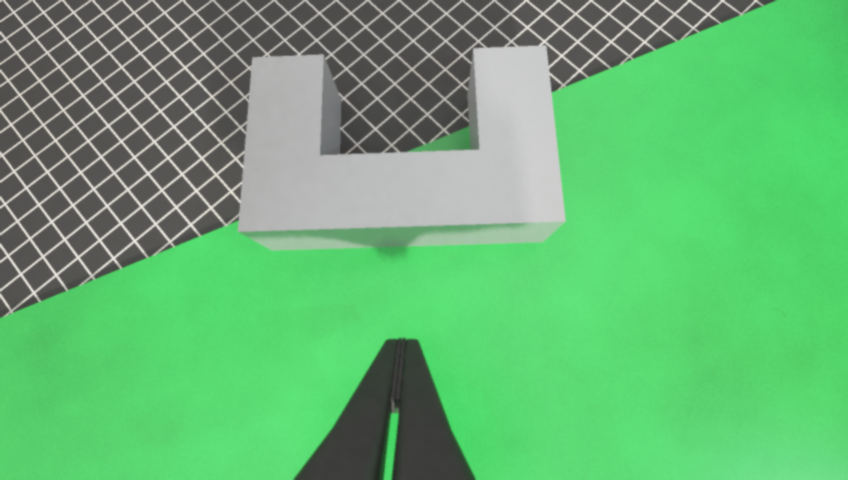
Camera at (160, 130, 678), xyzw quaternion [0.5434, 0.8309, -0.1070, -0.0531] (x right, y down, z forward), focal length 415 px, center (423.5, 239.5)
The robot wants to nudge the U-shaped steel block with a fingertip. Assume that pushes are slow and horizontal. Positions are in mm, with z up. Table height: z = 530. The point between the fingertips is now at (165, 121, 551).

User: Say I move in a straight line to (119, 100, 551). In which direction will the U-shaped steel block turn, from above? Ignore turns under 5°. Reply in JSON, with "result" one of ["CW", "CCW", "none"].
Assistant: {"result": "none"}

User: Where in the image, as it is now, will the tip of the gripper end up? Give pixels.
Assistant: (401, 183)

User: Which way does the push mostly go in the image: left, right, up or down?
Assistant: up

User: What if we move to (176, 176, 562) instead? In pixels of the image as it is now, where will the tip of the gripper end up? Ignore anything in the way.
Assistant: (578, 475)

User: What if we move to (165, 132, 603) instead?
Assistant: (436, 373)
